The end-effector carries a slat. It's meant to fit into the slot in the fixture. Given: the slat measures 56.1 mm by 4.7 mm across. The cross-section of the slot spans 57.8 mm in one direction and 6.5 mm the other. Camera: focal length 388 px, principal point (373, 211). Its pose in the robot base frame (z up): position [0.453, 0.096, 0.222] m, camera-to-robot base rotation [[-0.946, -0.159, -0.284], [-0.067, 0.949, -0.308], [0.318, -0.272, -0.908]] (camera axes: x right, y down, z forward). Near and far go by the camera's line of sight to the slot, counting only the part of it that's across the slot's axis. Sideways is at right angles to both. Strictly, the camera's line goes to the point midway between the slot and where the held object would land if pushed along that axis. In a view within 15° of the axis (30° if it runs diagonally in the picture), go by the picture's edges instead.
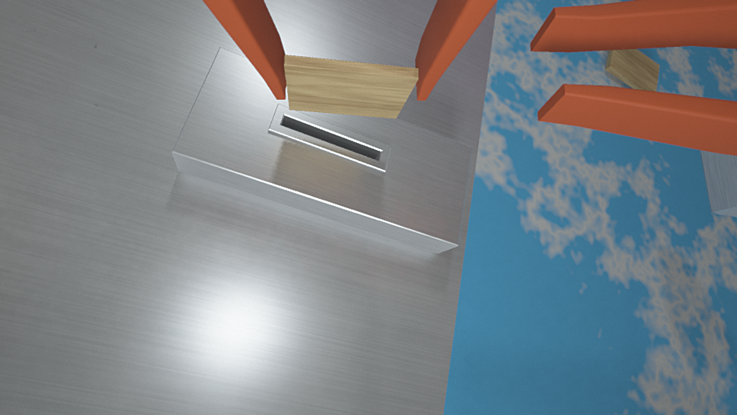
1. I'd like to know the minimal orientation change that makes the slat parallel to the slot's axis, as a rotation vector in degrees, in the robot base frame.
[8, -9, 0]

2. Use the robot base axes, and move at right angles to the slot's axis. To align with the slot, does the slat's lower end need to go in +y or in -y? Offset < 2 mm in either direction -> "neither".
+y

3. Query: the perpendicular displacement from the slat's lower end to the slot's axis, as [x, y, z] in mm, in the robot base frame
[0.9, 7.5, 0.0]

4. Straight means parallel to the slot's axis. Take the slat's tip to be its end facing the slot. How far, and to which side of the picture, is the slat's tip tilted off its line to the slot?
6° to the right

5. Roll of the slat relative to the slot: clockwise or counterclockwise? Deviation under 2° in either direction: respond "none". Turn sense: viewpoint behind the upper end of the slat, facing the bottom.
counterclockwise

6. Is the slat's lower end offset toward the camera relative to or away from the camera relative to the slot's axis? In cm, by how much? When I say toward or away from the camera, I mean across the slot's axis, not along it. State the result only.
away, 0.7 cm

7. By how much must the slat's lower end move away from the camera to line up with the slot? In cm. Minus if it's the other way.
-0.7

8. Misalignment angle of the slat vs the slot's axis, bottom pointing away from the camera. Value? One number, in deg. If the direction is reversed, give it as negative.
+10

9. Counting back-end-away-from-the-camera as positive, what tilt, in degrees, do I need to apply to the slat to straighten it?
10 degrees

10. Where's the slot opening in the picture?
(333, 138)

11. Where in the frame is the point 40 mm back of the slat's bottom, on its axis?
(352, 71)

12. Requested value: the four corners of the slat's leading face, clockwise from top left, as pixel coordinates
(289, 101), (396, 110), (395, 118), (289, 110)

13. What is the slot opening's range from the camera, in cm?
22.3 cm

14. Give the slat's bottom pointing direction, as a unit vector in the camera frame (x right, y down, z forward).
[-0.16, 0.16, 0.97]

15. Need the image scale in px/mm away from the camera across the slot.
1.6

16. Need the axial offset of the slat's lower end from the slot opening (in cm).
1.8 cm

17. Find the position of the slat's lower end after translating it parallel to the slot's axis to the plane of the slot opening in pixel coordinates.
(335, 126)
